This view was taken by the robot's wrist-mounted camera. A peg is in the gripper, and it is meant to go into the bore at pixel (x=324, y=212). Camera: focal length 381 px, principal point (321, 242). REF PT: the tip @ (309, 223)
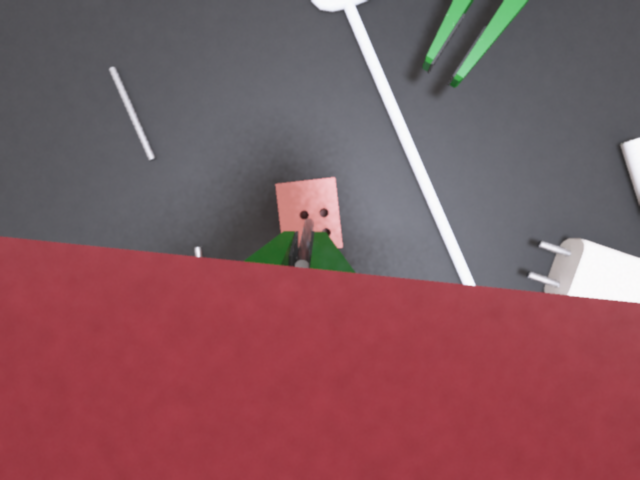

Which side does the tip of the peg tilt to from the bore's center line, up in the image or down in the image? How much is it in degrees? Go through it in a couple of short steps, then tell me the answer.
Tip at (309, 223)
50 mm back along its center line: (303, 257)
If it were straight, that would be at (303, 221)
The difference has a component of 36.6 px down in the image
At about 3.01 px/mm, that's 36.6 / 3.01 = 12.2 mm
Its top leans asin(12.2 / 50) = 14° that way, so its tip points up in the image
So: 14° up

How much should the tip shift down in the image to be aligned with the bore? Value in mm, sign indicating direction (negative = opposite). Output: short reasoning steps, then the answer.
Tip at (309, 223), bore at (324, 212)
Gap along the axis ≈ 20.2 mm
Pushed straight in, it lands at (310, 223)
Its miss has a component of 10.8 px down in the image
Scale that way ≈ 1.95 px/mm
Offset = 10.8 / 1.95 = 5.5 mm
So: -5.5

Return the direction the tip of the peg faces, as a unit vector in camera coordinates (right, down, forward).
[0.01, -0.28, 0.96]
